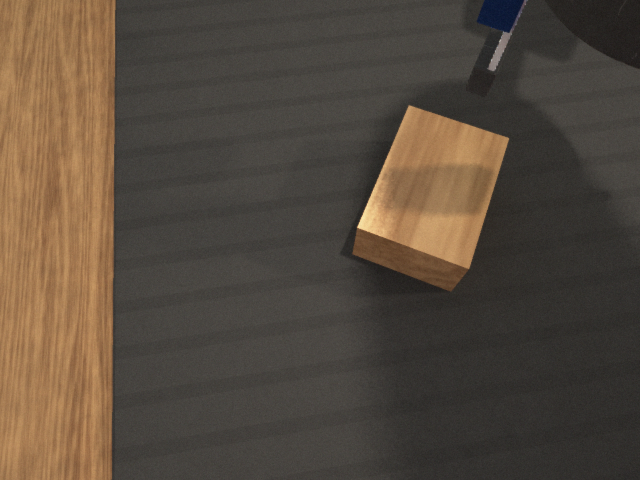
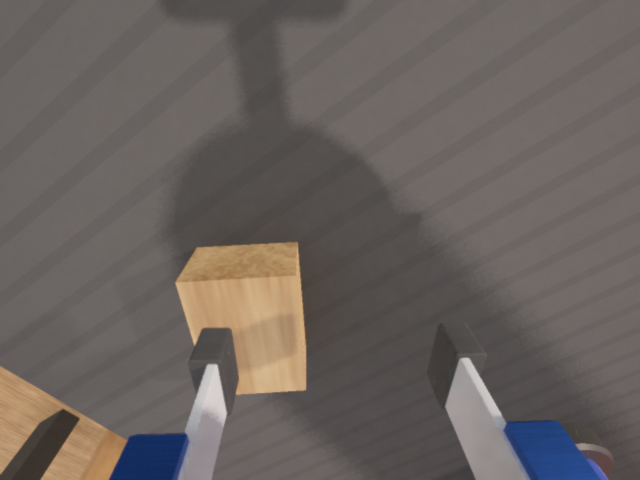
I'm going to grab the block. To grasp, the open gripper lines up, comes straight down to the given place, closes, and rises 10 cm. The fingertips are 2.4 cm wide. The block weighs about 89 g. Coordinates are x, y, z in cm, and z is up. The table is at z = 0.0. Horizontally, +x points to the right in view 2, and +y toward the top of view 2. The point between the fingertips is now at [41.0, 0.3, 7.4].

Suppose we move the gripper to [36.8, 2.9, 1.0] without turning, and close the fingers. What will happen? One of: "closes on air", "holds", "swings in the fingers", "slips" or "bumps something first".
closes on air

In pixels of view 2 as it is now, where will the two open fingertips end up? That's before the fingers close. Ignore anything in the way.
[170, 217] and [313, 216]
